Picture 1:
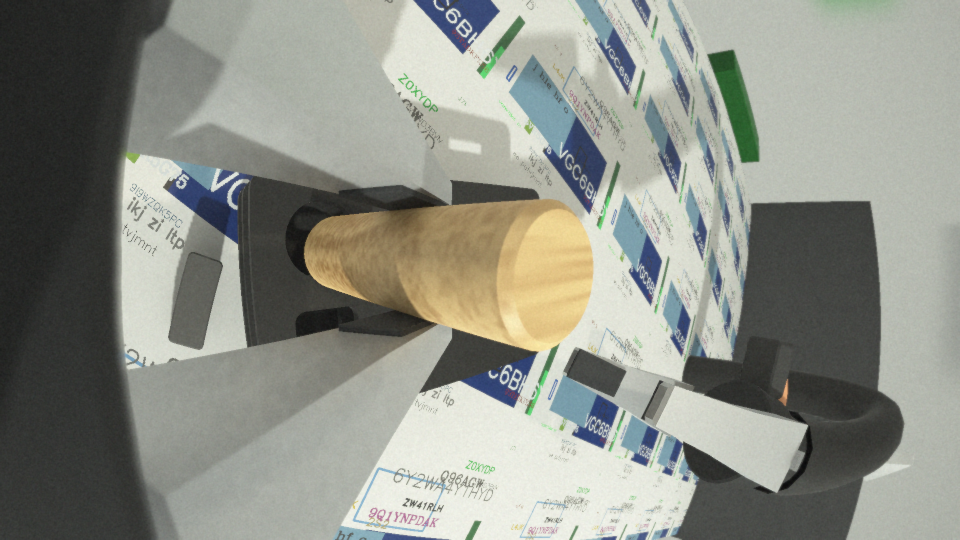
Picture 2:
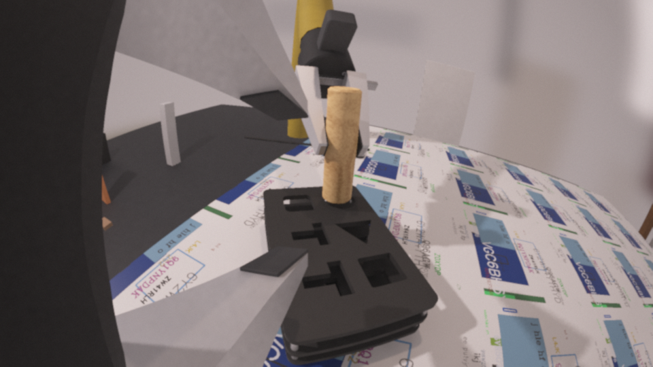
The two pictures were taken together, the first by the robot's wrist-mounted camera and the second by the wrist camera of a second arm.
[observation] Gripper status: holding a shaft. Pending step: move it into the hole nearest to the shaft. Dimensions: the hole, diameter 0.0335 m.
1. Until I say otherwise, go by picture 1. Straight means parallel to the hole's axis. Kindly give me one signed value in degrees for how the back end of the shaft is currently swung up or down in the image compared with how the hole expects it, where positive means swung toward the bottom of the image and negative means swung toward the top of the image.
+2°

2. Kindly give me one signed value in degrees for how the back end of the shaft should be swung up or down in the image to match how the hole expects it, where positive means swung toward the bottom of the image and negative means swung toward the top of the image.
-2°

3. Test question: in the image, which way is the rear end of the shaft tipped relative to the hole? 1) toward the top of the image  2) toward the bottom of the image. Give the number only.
2

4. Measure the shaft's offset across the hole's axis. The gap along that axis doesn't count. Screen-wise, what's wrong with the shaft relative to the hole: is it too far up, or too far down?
It's too far down on the screen.

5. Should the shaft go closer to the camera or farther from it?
Closer
